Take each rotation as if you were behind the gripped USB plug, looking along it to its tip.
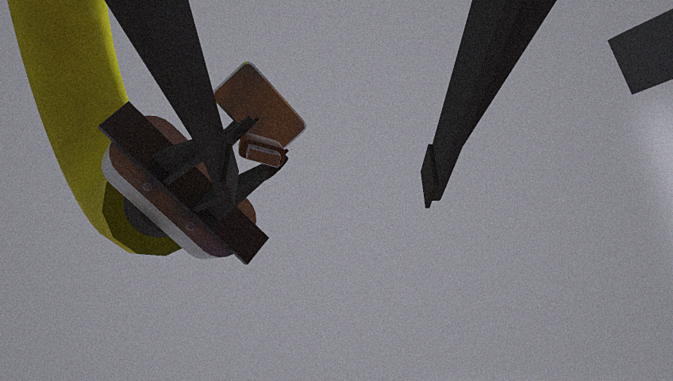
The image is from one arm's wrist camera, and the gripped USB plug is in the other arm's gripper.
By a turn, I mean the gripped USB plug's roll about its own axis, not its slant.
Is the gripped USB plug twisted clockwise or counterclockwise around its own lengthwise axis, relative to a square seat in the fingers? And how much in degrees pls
Clockwise, 31°

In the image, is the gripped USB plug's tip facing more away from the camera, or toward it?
Toward
